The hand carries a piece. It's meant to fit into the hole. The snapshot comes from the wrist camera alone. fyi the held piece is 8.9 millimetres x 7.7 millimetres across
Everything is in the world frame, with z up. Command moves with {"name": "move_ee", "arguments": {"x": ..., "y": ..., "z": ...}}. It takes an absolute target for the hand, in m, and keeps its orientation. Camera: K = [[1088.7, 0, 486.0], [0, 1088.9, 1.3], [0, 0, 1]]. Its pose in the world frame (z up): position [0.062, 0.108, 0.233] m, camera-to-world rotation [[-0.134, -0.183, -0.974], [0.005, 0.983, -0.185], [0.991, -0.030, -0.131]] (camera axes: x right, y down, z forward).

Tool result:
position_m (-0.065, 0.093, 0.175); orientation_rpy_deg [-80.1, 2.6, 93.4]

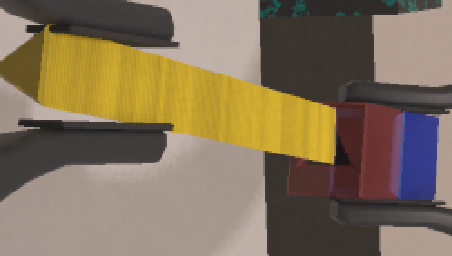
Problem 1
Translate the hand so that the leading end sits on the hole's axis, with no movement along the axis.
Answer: {"name": "move_ee", "arguments": {"x": -0.065, "y": 0.095, "z": 0.173}}

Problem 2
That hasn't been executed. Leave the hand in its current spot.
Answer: {"name": "move_ee", "arguments": {"x": -0.065, "y": 0.093, "z": 0.175}}
